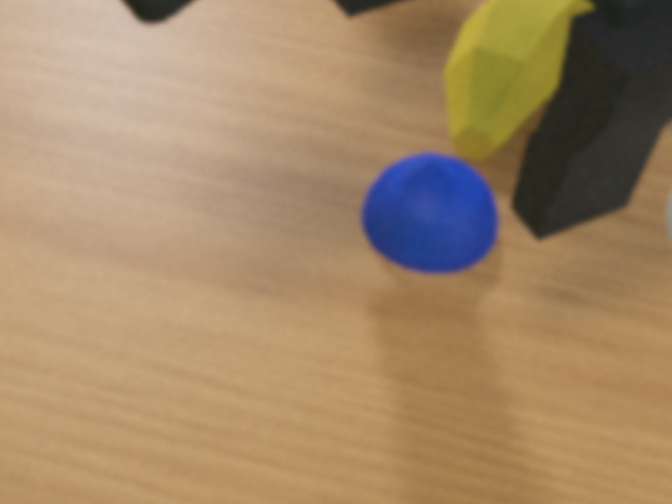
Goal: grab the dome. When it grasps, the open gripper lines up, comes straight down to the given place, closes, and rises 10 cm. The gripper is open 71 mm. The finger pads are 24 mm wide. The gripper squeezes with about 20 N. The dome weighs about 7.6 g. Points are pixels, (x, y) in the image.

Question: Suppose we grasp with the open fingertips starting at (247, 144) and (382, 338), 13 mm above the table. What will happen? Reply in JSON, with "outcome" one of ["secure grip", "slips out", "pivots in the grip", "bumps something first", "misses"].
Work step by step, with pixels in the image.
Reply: Way in: clear.
Between the pads: nothing. They close 13 mm to the side of it.
Answer: {"outcome": "misses"}
